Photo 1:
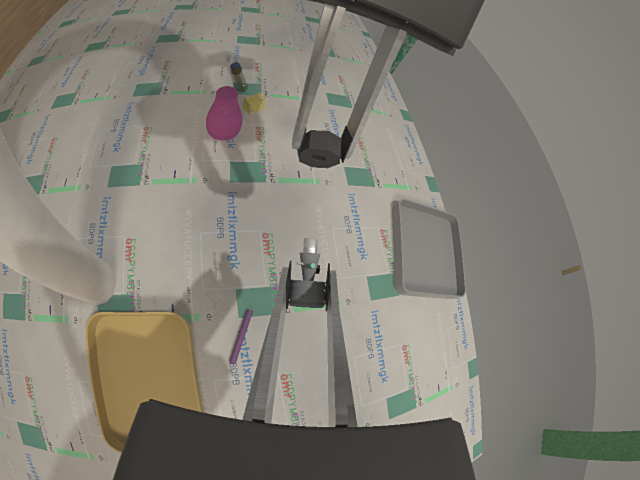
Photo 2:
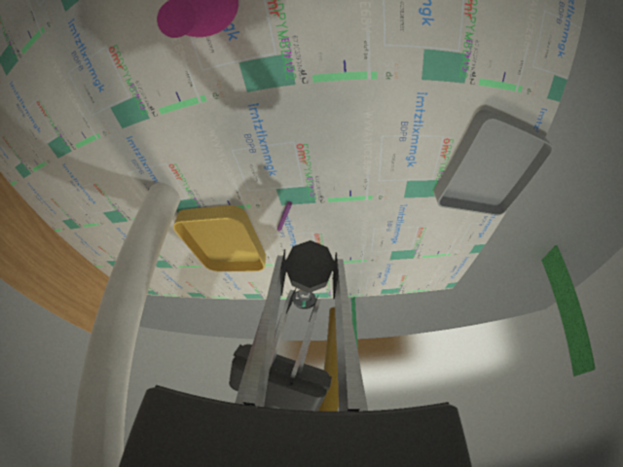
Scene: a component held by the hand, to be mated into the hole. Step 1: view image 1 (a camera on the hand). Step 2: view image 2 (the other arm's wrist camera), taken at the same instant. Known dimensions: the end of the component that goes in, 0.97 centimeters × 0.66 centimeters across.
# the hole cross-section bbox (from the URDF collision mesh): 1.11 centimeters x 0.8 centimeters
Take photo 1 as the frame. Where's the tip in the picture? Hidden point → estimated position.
(310, 239)
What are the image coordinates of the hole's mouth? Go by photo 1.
(318, 158)
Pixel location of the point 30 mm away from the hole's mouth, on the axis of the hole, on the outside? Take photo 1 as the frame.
(315, 194)
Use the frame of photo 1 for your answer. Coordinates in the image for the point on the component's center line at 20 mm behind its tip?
(309, 268)
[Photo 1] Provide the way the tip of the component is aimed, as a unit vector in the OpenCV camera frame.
[0.06, -0.98, 0.16]
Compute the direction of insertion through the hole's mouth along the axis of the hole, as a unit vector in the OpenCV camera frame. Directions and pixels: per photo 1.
[0.08, -0.98, 0.18]
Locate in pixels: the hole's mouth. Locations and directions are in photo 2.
(307, 272)
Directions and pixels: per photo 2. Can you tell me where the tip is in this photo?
(304, 292)
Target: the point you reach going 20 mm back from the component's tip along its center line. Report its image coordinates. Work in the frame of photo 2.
(304, 296)
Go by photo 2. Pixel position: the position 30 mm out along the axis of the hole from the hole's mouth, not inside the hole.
(306, 282)
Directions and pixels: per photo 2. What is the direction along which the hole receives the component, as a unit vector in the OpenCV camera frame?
[0.05, -0.43, -0.90]
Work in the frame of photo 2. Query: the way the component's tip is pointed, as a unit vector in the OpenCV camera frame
[0.03, -0.43, -0.90]
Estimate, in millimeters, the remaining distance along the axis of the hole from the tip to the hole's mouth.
62.6 mm
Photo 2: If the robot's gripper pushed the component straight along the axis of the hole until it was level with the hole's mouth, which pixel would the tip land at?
(306, 273)
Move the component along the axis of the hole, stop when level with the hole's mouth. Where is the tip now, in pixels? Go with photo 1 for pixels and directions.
(318, 157)
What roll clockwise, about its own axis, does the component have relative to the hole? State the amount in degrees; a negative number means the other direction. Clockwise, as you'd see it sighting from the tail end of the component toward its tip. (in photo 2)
-4
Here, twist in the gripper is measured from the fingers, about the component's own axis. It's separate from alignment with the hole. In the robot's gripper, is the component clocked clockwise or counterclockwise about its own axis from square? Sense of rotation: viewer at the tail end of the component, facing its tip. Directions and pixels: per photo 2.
clockwise
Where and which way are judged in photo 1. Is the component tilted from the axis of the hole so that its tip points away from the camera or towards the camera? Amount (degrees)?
1° towards
